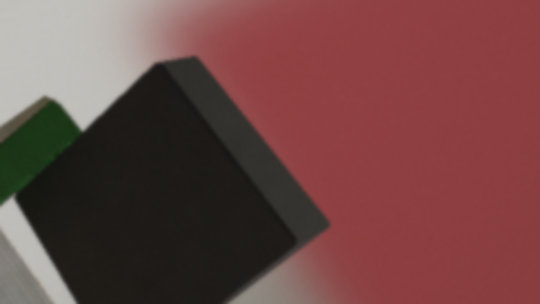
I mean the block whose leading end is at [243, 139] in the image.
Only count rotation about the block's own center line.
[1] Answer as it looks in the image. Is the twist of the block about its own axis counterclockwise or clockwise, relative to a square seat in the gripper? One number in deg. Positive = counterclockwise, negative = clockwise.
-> -10.0
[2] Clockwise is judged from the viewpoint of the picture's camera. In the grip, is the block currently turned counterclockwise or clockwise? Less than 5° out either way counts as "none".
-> Clockwise
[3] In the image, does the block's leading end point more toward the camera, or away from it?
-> Toward
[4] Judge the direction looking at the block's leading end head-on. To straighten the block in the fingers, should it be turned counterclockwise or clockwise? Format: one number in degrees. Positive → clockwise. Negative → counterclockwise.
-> -10.0
